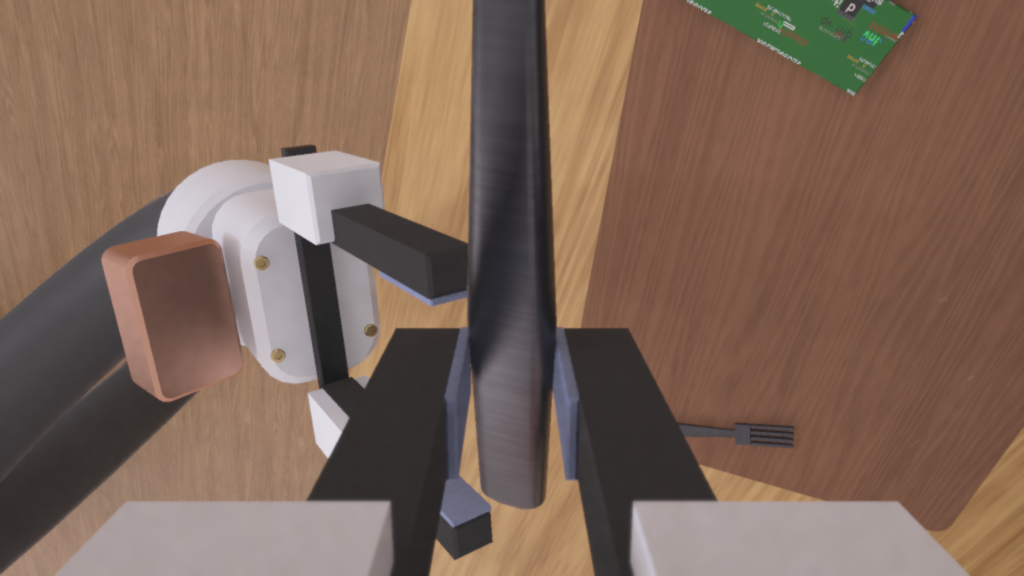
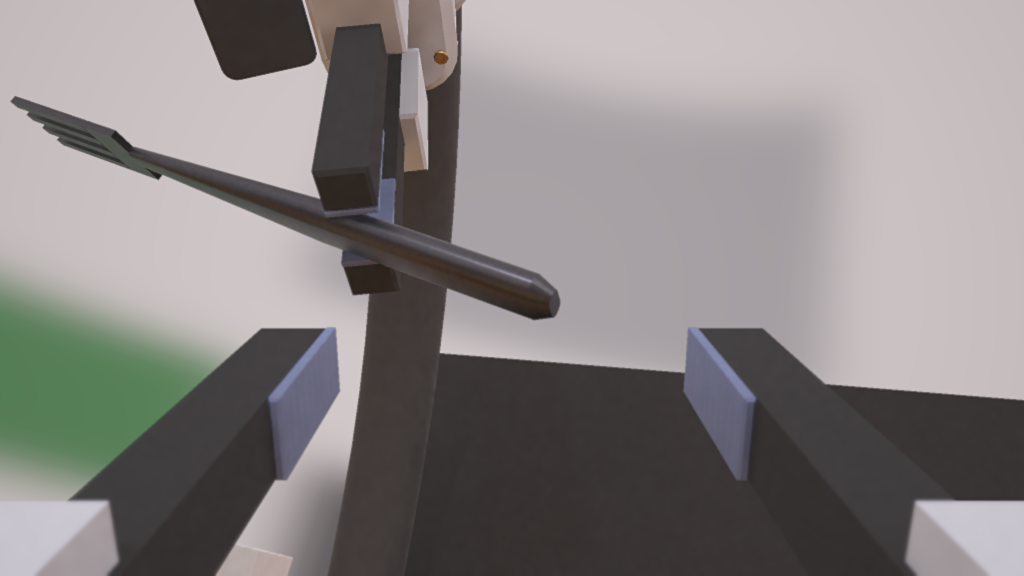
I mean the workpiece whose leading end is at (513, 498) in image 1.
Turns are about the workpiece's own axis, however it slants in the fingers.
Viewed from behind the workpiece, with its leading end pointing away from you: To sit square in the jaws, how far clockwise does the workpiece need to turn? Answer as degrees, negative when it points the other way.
-17

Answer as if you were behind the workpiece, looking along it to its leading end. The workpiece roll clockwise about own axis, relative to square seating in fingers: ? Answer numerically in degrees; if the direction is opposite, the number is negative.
17

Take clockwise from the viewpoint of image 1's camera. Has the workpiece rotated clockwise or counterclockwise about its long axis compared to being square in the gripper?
Clockwise

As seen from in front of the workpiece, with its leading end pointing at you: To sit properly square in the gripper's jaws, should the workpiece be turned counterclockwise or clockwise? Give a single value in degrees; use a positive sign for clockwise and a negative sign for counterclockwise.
17
